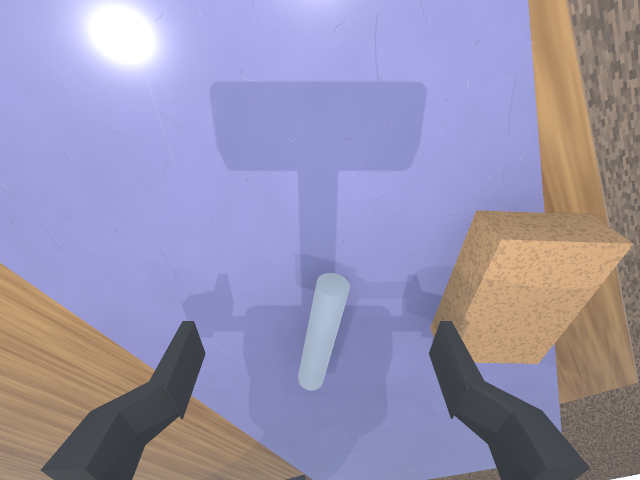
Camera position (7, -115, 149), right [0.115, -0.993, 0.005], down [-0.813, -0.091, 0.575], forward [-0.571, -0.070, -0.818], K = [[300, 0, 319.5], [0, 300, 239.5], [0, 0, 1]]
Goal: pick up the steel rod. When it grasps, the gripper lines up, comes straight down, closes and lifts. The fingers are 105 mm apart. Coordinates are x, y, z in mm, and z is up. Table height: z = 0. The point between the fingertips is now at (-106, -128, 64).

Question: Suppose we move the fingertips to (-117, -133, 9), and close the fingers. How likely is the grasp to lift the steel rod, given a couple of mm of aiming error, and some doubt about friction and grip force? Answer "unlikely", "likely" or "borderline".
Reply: borderline
